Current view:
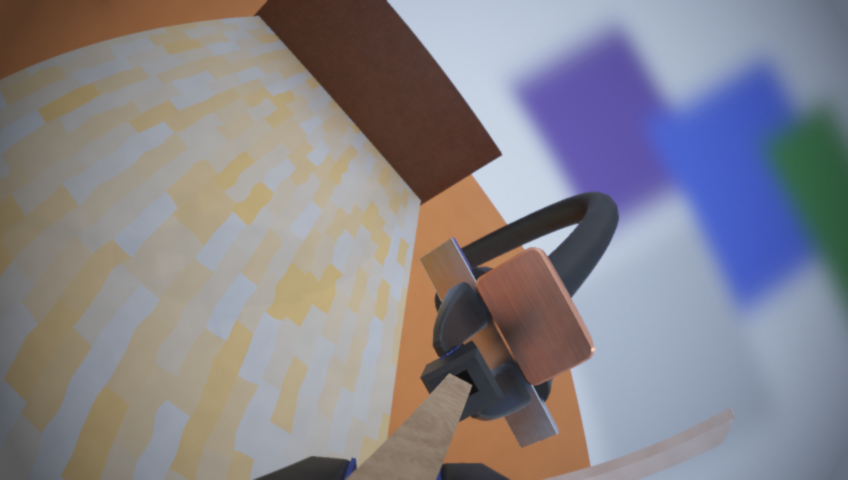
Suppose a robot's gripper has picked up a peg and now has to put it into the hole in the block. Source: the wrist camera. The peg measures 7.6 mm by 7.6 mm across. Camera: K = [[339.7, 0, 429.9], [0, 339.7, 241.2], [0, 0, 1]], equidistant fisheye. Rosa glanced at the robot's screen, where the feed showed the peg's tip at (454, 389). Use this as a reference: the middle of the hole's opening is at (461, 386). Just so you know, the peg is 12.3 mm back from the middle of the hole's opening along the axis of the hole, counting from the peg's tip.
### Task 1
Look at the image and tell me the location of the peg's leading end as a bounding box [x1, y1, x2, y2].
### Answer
[437, 373, 472, 406]
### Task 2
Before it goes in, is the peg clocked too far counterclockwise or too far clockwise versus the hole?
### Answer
counterclockwise
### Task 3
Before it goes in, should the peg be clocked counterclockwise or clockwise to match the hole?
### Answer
clockwise
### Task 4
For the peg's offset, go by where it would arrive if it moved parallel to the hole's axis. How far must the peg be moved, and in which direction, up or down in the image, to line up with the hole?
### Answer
1.8 mm down
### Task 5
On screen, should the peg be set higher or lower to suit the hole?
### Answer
lower
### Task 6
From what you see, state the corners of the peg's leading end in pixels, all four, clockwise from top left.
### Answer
(449, 373), (472, 385), (459, 406), (437, 394)
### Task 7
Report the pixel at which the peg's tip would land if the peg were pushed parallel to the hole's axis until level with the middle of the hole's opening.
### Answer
(454, 381)
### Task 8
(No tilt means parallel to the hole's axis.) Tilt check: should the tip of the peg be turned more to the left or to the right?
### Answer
left
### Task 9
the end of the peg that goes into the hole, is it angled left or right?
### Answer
right
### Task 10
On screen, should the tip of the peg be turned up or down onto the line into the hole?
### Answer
up
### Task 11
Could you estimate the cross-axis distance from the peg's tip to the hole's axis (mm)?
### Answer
2.9 mm
